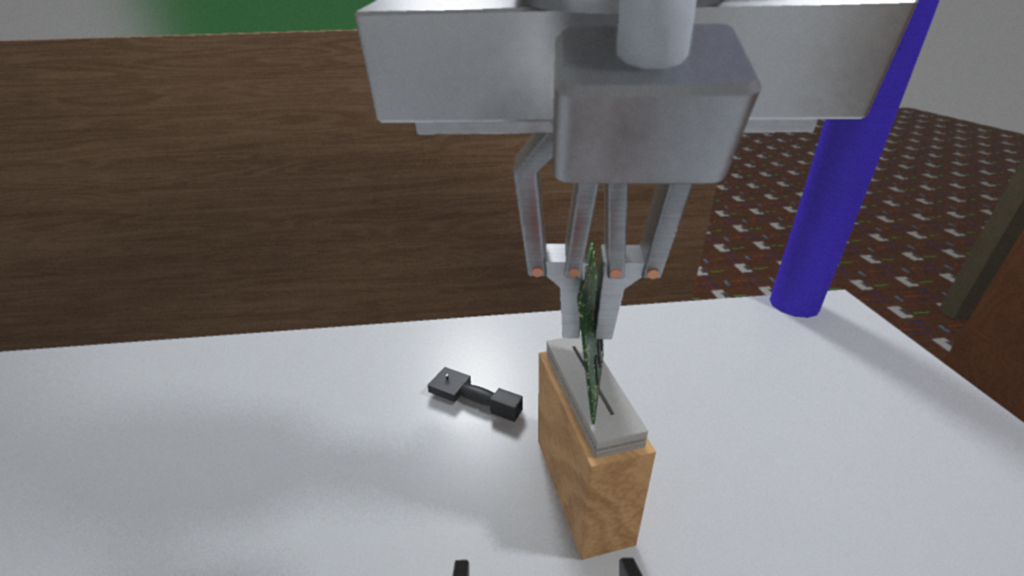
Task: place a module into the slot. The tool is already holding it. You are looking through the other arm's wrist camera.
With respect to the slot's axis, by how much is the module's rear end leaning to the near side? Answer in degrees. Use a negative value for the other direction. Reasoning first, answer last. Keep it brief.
Bottom at [598, 386]
50 mm back along its center line: [589, 303]
If it were straight, that would be at [606, 305]
The difference has a component of 1.9 px to the far side
At about 1.17 px/mm, that's 1.9 / 1.17 = 1.6 mm
Its rear end leans asin(1.6 / 50) = 2° that way, so its bottom points to the near side
Answer: -2
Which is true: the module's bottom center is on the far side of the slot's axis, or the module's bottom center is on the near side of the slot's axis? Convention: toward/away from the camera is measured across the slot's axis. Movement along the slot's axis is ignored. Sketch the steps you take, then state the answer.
Bottom at [598, 386], slot at [591, 377]
Gap along the axis ≈ 2.2 mm
Pushed straight in, it lands at [598, 389]
Its miss has a component of 10.9 px to the near side
Scale that way ≈ 1.29 px/mm
Offset = 10.9 / 1.29 = 8.4 mm
Answer: Near side
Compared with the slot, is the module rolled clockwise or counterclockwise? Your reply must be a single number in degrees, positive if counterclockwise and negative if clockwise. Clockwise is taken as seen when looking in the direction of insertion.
-28
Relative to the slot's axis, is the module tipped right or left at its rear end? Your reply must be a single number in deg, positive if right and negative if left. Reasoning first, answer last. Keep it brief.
Bottom at [598, 386]
50 mm back along its center line: [589, 303]
If it were straight, that would be at [606, 305]
The difference has a component of 16.7 px left
At about 2.18 px/mm, that's 16.7 / 2.18 = 7.7 mm
Its rear end leans asin(7.7 / 50) = 9° that way, so its bottom points right
Answer: -9
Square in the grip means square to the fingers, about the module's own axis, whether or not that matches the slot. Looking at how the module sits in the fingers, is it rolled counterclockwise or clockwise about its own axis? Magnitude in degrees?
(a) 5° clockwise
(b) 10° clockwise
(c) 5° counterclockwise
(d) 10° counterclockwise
b
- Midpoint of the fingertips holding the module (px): [586, 328]
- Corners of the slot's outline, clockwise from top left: [572, 346], [575, 346], [614, 413], [610, 414]
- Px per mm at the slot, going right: 1.9
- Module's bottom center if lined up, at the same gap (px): [591, 374]
